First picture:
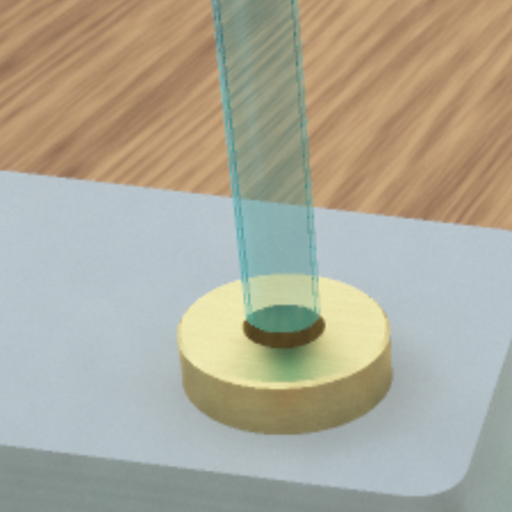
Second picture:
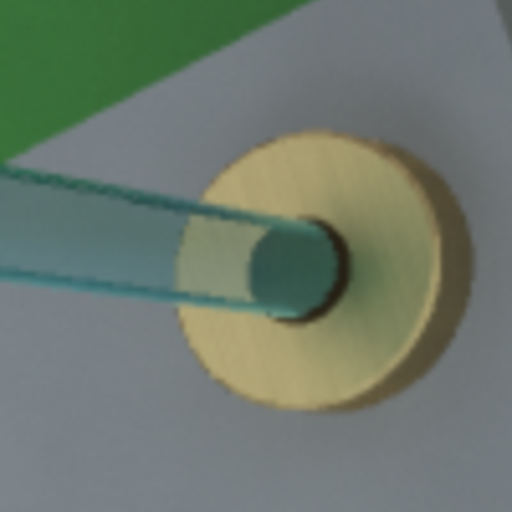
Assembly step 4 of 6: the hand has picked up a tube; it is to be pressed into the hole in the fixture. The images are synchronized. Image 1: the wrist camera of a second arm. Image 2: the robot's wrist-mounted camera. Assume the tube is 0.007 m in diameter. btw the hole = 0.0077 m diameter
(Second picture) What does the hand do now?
It's lined up and straight, so slide it straight in.
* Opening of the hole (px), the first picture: (284, 326)
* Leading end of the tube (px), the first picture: (282, 312)
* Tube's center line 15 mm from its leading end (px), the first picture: (269, 160)
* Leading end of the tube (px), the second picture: (289, 268)
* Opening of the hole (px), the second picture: (298, 270)
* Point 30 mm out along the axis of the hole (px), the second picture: (65, 235)
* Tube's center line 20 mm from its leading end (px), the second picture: (138, 244)
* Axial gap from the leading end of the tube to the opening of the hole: 1 mm
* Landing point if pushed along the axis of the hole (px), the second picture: (299, 269)
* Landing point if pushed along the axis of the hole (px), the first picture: (284, 326)
